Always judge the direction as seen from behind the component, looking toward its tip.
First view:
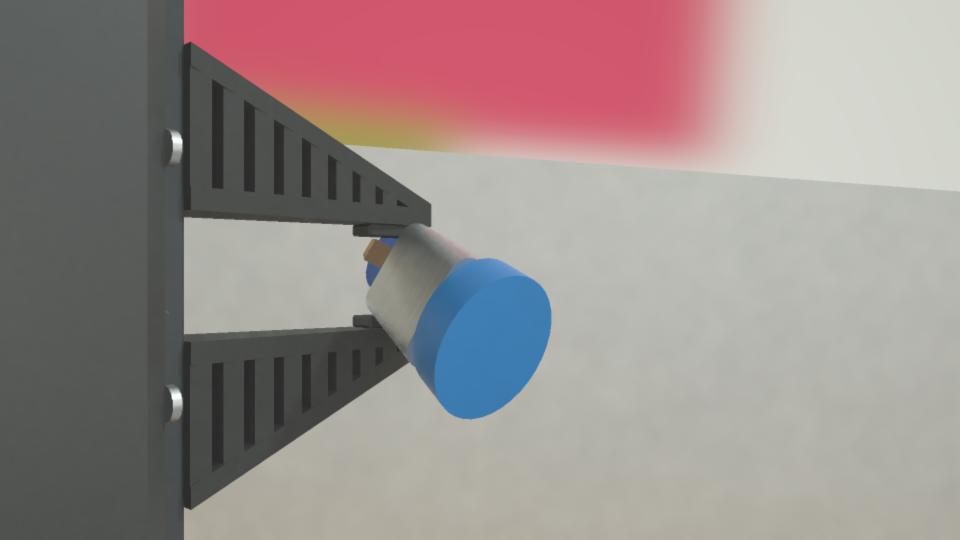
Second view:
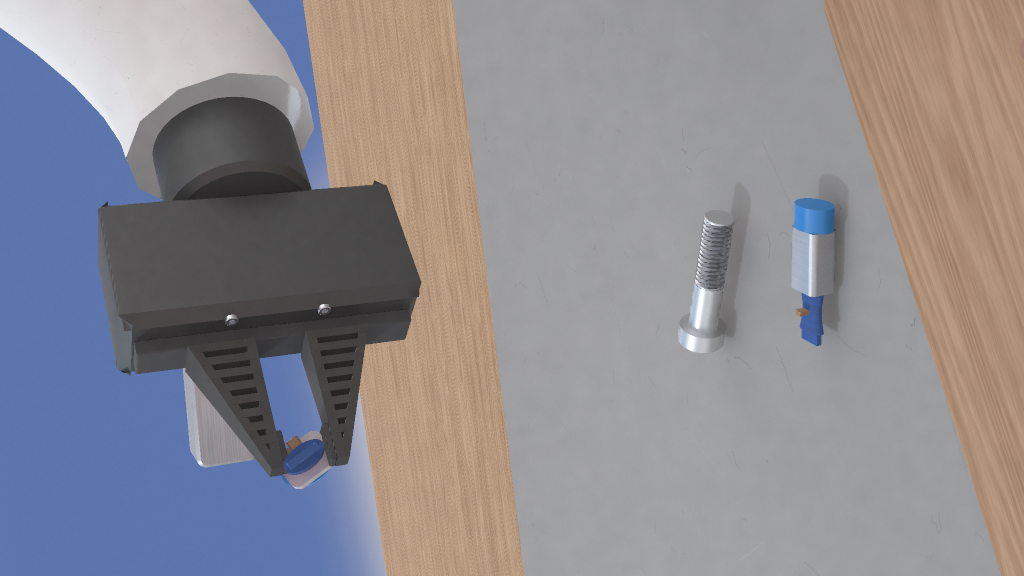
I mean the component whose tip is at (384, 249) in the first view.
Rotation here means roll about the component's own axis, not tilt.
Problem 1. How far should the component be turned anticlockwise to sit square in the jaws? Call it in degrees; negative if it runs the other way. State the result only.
27
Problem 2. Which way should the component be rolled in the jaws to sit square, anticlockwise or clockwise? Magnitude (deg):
anticlockwise, 27°
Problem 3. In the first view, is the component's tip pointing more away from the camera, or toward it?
away
